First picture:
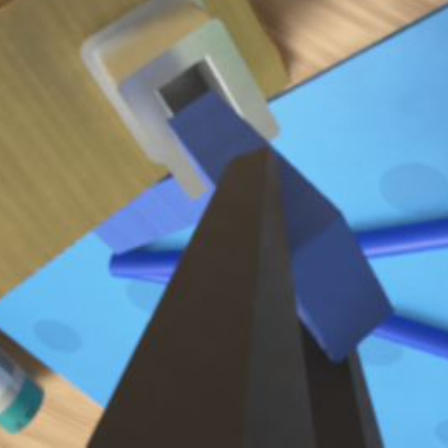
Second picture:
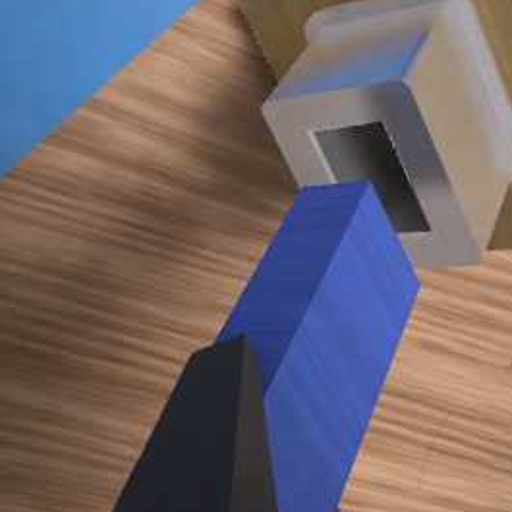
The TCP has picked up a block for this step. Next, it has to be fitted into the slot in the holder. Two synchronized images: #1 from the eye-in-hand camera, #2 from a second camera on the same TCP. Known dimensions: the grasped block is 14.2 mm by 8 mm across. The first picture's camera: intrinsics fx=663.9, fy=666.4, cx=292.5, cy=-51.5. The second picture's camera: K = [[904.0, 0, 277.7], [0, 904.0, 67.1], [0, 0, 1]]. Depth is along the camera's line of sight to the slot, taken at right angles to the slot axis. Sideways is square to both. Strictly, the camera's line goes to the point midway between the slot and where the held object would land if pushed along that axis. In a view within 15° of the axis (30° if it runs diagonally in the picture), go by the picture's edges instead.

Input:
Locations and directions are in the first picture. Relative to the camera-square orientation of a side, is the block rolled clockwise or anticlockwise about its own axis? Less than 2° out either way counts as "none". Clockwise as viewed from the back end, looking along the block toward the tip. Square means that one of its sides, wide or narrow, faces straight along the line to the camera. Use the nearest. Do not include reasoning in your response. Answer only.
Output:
Clockwise
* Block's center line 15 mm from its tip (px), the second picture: [310, 346]
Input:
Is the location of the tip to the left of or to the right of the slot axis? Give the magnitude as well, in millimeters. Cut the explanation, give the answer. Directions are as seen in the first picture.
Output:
Left, 2.2 mm
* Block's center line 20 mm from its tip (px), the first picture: [265, 204]
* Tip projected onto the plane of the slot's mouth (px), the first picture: [192, 118]
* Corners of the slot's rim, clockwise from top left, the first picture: [157, 91], [205, 57], [247, 128], [202, 162]
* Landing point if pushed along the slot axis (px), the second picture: [389, 183]
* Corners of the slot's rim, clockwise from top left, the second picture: [311, 133], [380, 124], [430, 233], [361, 238]
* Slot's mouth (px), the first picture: [204, 110]
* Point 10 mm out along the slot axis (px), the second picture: [339, 242]
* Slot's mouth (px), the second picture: [370, 183]
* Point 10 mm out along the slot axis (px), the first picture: [227, 136]
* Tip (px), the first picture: [211, 141]
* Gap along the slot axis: 8.6 mm
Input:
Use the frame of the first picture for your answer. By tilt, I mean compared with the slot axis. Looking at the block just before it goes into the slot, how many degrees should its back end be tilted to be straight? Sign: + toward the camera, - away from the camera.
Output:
-2°
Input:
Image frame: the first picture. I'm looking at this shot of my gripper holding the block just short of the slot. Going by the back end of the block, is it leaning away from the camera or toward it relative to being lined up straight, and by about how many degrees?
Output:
Toward the camera, 2°
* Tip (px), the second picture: [363, 234]
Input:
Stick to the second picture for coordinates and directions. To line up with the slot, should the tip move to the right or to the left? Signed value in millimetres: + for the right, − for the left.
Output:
-1.8
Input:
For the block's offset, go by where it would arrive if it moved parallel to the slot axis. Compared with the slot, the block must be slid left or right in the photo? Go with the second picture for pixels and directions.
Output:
Left
